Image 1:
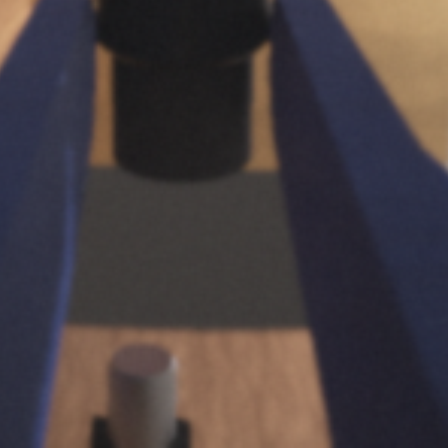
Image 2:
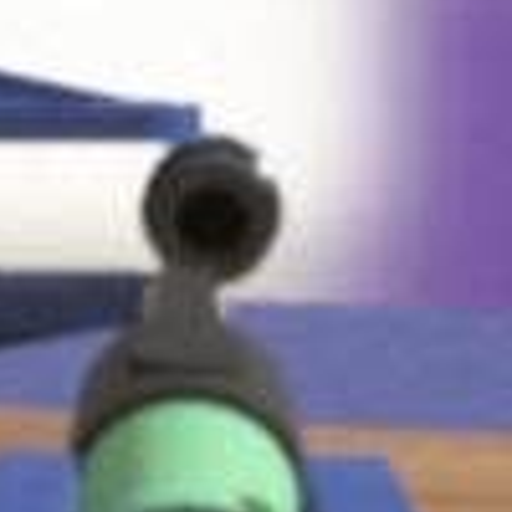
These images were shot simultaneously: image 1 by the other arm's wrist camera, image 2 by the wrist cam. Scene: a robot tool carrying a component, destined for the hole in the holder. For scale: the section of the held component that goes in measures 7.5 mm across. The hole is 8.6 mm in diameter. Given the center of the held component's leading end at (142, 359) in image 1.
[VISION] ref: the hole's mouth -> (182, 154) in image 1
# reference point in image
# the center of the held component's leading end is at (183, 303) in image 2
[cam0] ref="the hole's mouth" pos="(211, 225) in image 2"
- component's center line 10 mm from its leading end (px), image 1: (141, 425)
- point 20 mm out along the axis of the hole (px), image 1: (181, 315)
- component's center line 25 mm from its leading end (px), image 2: (184, 370)
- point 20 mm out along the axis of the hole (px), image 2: (211, 254)
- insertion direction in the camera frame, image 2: [0.04, 0.01, 1.00]
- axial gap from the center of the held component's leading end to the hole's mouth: 24.4 mm
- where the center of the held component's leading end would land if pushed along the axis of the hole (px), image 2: (187, 262)
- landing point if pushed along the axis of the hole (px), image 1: (140, 164)
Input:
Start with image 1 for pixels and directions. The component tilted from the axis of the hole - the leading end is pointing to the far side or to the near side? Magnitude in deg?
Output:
1° to the near side
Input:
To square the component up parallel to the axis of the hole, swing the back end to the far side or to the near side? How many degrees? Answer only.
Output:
1° to the near side
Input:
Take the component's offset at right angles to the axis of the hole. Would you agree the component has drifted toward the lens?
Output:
Yes
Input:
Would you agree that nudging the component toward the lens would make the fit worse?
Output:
Yes
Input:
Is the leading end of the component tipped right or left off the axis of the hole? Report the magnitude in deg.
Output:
2° right
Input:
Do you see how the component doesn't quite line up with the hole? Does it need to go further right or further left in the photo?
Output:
It needs to go further right.
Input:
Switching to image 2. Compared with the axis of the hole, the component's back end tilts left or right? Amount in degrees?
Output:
1° right
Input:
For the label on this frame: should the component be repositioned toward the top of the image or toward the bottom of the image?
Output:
Top
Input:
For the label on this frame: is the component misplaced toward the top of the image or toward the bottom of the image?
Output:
Bottom
